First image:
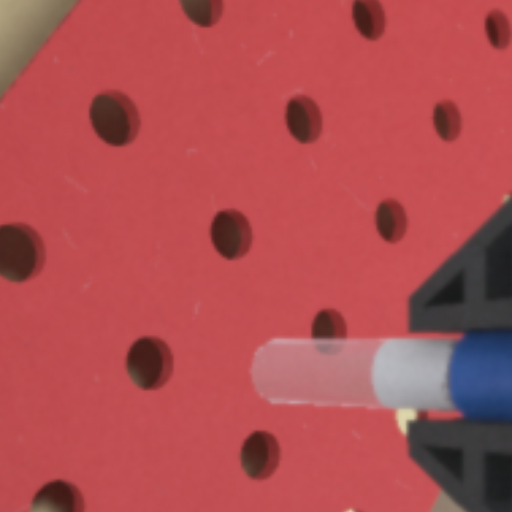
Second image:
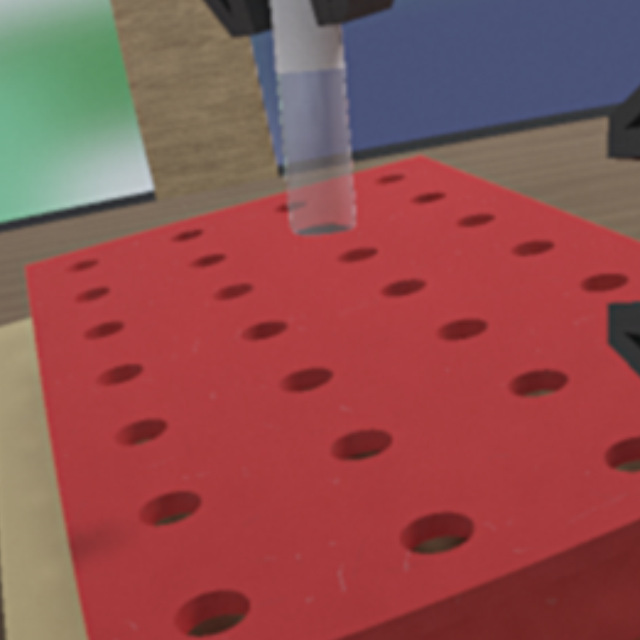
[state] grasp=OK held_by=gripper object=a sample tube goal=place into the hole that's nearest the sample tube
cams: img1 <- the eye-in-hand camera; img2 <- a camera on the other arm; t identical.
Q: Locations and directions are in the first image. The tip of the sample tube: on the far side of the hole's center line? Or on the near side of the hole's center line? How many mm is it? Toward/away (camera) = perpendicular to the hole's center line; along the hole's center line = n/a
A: Far side, 0.7 mm
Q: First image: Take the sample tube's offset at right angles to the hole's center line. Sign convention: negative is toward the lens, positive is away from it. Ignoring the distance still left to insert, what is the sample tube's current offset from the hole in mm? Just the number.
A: 0.7
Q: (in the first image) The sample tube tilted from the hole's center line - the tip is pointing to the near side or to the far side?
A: Near side
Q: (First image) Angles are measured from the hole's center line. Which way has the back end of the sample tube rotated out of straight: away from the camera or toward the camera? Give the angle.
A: Away from the camera, 10°
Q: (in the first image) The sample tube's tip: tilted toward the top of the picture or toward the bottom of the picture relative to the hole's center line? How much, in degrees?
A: Up, 1°
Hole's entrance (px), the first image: (150, 363)
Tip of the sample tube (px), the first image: (270, 371)
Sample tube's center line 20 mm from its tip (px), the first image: (388, 373)
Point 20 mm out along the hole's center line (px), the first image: (219, 361)
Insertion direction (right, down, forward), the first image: [-0.62, -0.02, 0.79]
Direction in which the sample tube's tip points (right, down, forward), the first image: [-0.74, -0.03, 0.67]
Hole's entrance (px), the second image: (360, 444)
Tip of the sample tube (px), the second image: (323, 230)
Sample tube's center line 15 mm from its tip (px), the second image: (314, 114)
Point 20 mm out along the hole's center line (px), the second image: (330, 313)
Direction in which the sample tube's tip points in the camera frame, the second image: [0.07, 0.98, 0.18]
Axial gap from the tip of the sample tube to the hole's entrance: 31.4 mm
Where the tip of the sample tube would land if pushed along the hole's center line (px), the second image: (371, 443)
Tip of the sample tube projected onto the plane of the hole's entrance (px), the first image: (154, 371)
